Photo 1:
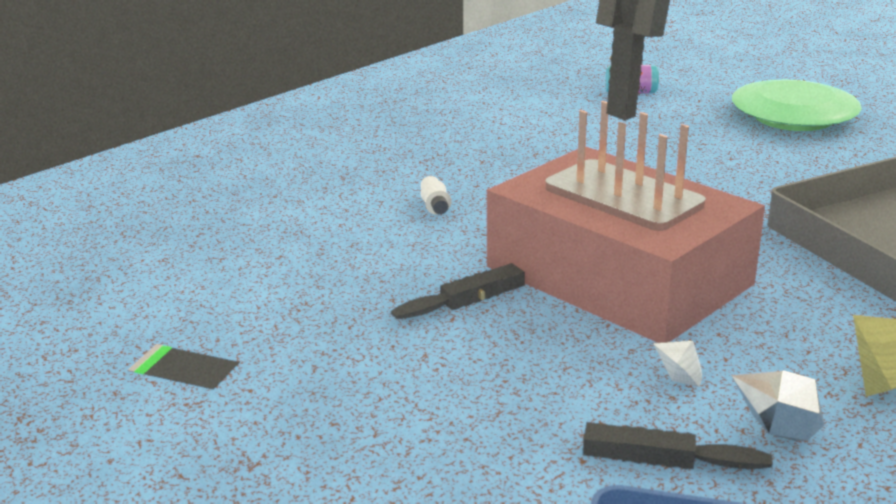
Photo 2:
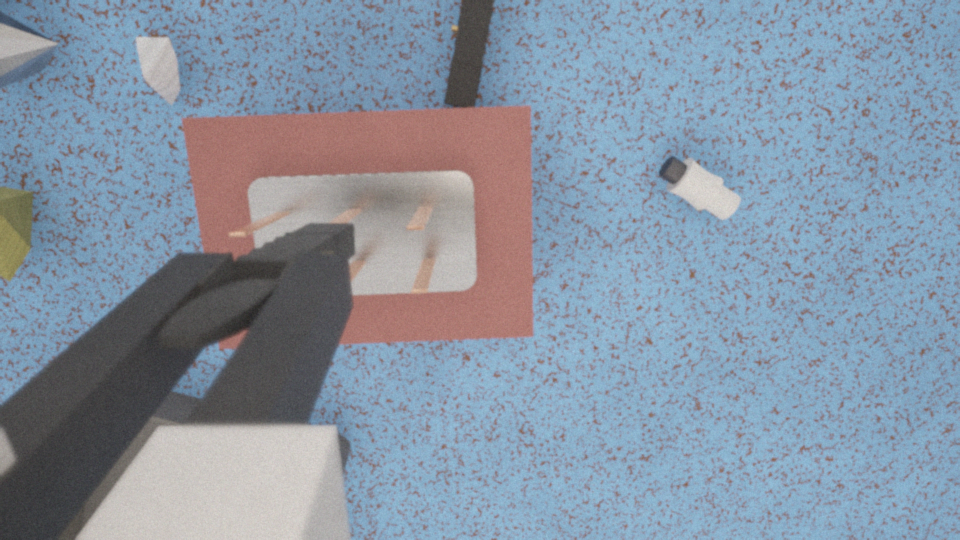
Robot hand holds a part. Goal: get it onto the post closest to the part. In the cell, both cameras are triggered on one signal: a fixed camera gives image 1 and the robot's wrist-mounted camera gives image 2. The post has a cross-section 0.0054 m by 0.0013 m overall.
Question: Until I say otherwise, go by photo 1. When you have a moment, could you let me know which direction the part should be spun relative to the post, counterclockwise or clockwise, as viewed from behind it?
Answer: Counterclockwise
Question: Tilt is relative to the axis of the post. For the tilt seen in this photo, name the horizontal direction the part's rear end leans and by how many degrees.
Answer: Right, 2°
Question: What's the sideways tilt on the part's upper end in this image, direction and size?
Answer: Right, 2°
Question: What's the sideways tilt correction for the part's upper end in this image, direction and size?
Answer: Left, 2°
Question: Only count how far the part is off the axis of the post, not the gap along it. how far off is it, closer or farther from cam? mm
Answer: farther, 2.9 mm
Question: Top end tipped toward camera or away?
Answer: toward
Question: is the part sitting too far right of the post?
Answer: no
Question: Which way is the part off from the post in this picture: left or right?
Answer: left
